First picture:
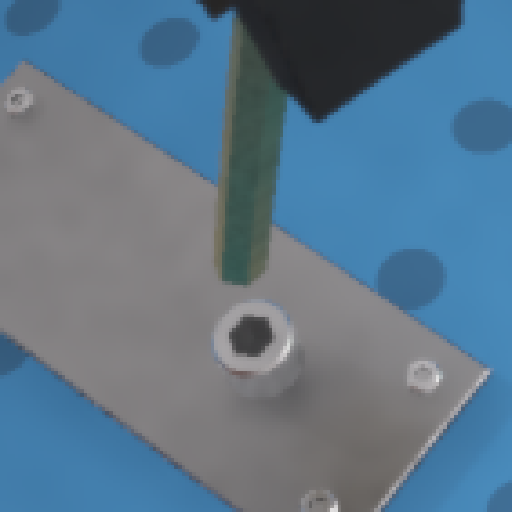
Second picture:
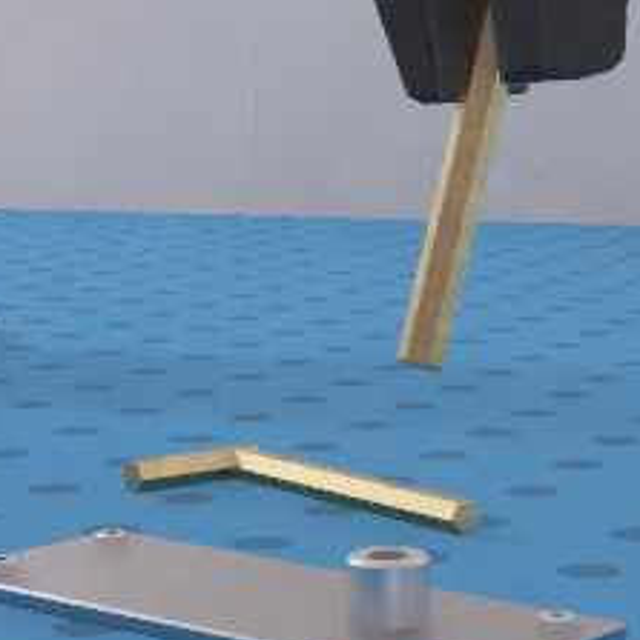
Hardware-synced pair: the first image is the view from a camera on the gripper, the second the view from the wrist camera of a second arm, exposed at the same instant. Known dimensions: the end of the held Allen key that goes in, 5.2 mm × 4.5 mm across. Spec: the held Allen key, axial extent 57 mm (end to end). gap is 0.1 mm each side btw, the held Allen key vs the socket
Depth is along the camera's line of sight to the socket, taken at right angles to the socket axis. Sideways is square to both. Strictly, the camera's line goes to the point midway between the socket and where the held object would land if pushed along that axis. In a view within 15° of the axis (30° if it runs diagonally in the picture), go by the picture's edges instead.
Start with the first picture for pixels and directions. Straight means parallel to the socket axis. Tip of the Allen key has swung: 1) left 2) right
1
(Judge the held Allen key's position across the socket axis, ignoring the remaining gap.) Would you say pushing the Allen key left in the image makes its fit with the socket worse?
No
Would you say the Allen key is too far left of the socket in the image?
No
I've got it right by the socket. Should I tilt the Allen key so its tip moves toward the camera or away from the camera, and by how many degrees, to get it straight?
Tip away from the camera, 7°
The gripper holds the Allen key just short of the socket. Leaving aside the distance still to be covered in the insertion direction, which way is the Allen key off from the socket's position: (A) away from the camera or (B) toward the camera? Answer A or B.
B
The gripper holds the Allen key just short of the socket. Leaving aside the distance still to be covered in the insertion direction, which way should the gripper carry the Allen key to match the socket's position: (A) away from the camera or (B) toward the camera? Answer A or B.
A
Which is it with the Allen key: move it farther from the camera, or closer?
Move it farther from the camera, 3.9 mm.
